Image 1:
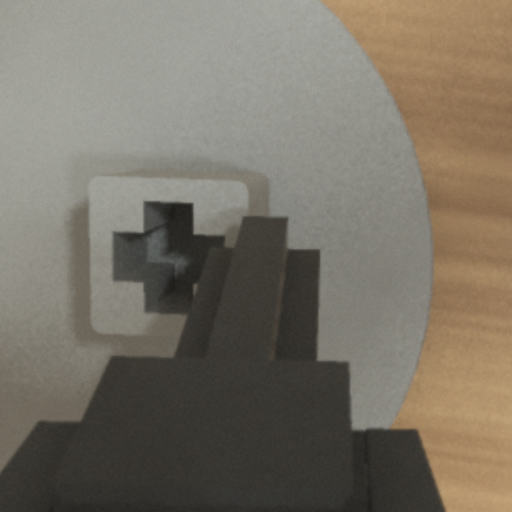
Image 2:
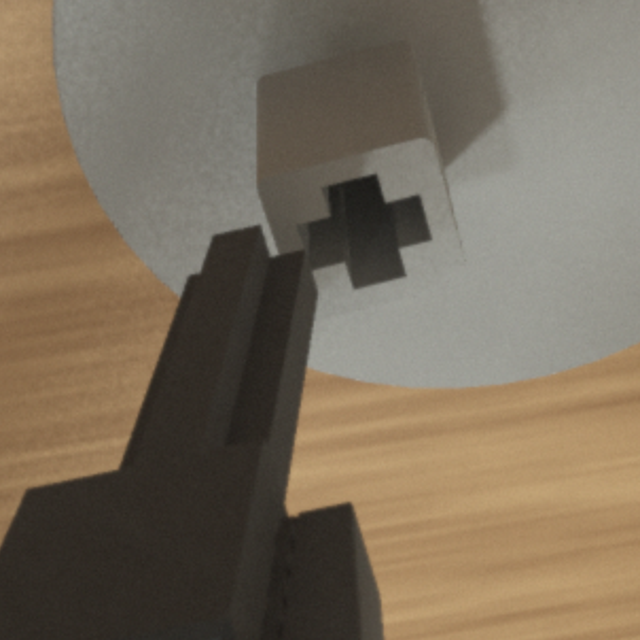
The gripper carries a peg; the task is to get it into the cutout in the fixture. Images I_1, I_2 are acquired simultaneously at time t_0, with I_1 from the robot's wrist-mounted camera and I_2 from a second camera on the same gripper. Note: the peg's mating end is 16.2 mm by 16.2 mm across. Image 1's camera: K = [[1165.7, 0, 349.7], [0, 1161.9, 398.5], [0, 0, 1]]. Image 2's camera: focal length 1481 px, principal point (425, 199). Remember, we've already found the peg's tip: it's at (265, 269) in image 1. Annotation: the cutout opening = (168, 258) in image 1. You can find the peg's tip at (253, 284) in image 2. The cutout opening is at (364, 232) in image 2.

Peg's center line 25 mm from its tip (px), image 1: (255, 328)
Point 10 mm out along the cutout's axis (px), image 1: (155, 266)
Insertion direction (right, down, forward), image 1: [0.04, -0.23, 0.97]
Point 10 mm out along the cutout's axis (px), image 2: (369, 273)
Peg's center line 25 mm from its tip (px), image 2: (230, 372)
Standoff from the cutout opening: 6.2 mm
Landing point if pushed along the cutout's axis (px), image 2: (253, 258)
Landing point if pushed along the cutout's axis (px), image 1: (269, 264)

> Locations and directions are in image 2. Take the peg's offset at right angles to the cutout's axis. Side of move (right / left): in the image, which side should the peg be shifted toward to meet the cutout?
Right

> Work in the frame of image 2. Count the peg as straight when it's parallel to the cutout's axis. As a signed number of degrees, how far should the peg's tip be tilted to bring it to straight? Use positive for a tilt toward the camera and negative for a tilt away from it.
+10°

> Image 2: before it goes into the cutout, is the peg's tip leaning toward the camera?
no

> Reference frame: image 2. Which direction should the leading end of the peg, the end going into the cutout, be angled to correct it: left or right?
left

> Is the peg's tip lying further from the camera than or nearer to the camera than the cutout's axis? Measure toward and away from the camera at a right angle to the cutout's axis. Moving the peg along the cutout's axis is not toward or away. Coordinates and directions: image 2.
Further

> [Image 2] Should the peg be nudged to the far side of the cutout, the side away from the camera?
No

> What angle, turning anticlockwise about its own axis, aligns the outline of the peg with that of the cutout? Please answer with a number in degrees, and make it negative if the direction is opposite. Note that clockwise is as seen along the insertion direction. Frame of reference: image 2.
0

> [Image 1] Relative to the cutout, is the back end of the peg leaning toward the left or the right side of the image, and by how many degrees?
Toward the right side, 3 degrees
